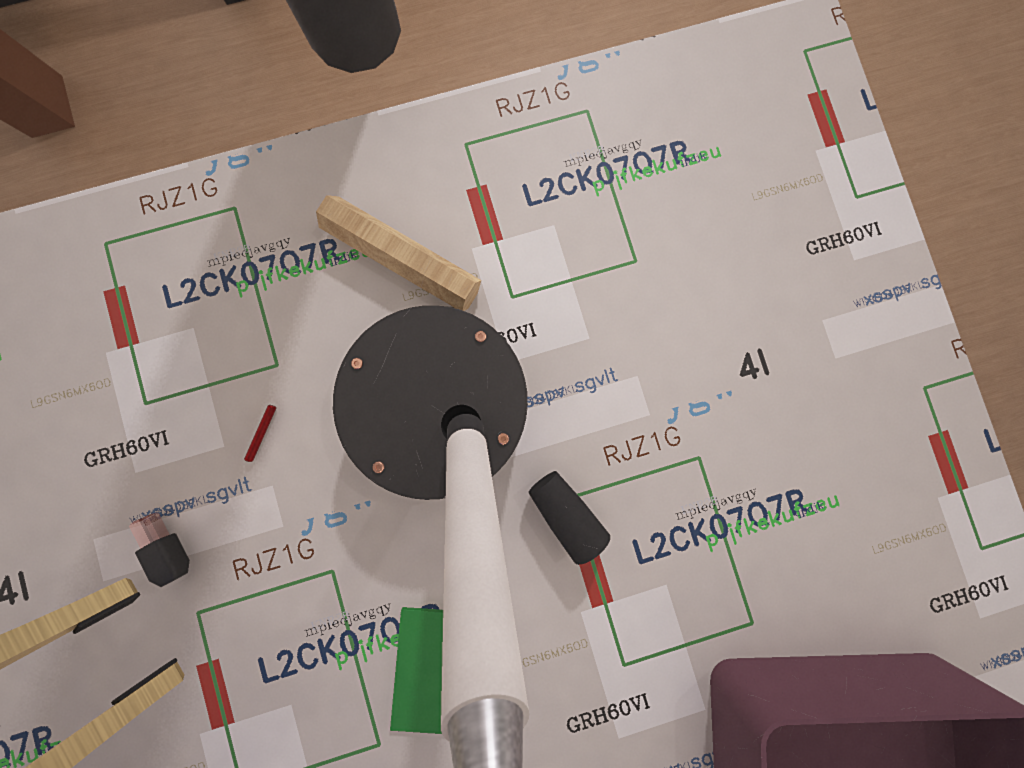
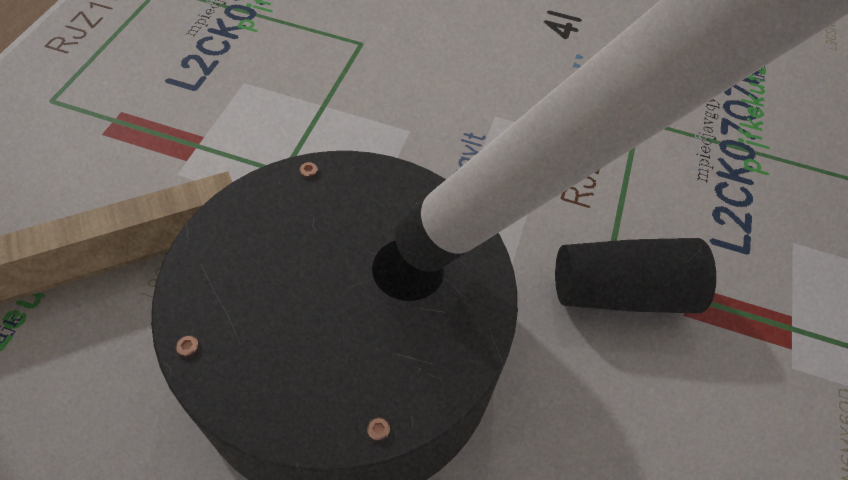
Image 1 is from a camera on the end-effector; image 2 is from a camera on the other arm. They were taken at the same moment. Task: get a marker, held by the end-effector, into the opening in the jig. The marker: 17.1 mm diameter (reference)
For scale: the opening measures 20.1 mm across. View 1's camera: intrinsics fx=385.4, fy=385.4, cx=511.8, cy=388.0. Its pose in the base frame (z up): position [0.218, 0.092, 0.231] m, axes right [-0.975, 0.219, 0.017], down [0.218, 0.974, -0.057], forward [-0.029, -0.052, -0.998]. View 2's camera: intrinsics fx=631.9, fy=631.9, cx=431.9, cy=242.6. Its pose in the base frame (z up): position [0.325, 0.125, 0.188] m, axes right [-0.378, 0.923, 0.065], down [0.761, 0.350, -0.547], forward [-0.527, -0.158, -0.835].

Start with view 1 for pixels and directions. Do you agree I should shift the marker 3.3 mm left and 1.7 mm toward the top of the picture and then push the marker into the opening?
No. Tilt the marker's back end 7° left and 26° toward the top of the picture, pivoting on its leading end. Then make that move, and push it straight in.
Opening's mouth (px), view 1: (461, 424)
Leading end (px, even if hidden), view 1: (465, 429)
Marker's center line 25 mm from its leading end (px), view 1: (467, 459)
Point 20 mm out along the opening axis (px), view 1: (456, 426)
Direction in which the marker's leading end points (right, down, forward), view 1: [-0.14, -0.39, 0.91]
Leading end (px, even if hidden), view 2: (422, 242)
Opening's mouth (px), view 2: (408, 268)
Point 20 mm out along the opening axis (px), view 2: (411, 227)
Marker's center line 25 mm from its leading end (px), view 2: (474, 204)
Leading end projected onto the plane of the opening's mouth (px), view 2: (420, 263)
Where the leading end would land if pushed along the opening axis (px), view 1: (467, 428)
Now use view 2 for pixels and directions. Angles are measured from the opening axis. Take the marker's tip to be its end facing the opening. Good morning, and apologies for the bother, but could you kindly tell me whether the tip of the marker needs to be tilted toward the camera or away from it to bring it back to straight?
Toward
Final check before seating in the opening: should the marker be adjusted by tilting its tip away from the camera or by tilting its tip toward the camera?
It should be adjusted by tilting its tip 8° toward the camera.
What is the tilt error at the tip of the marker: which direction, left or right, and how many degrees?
Left, 26°
